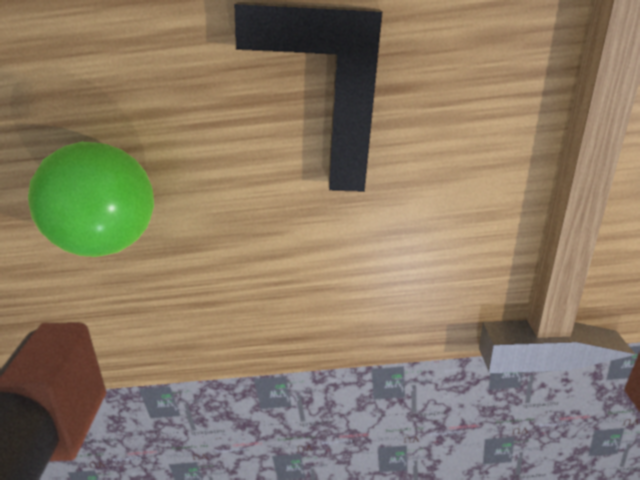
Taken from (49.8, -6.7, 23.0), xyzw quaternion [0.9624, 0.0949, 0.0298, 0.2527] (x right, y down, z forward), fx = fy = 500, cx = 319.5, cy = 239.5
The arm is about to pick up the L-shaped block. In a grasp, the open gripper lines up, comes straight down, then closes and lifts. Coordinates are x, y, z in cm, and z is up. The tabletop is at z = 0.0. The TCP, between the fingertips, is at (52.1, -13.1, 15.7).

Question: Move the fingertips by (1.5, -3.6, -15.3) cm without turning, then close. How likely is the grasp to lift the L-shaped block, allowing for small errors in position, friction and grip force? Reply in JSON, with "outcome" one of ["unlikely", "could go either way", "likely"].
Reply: {"outcome": "could go either way"}

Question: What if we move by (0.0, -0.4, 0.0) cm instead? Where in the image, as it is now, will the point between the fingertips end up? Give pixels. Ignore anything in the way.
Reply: (363, 372)

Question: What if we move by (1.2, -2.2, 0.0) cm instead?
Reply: (397, 442)

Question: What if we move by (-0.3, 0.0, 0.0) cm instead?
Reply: (352, 355)

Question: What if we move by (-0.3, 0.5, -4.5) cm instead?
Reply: (345, 225)

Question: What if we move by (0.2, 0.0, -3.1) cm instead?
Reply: (365, 270)

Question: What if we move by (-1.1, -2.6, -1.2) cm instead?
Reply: (291, 398)

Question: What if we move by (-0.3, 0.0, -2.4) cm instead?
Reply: (344, 284)

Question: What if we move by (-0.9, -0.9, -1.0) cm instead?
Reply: (314, 350)
